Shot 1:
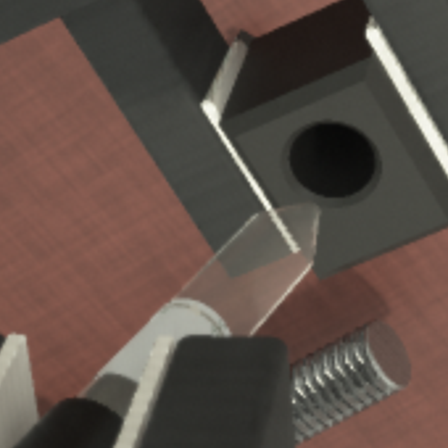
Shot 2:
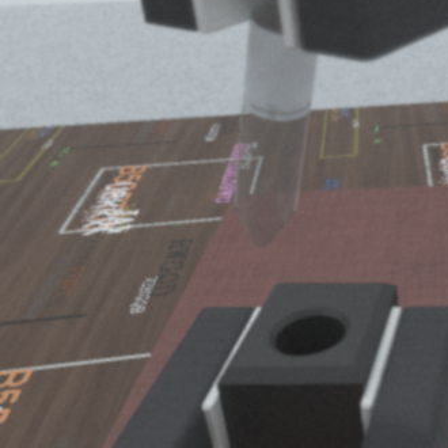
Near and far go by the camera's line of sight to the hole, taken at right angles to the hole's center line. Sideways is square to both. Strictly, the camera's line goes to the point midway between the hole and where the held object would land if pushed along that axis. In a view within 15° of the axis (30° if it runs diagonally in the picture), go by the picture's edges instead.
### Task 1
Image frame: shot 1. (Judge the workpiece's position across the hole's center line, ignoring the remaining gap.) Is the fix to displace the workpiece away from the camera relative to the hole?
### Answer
Yes
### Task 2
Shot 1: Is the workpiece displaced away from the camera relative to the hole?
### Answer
No
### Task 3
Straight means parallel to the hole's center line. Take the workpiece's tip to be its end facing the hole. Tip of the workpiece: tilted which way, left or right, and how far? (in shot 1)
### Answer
18° to the right
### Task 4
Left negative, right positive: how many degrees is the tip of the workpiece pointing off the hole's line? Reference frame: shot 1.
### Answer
18°
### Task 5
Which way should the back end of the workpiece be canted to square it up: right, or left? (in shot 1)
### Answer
It should be canted right.
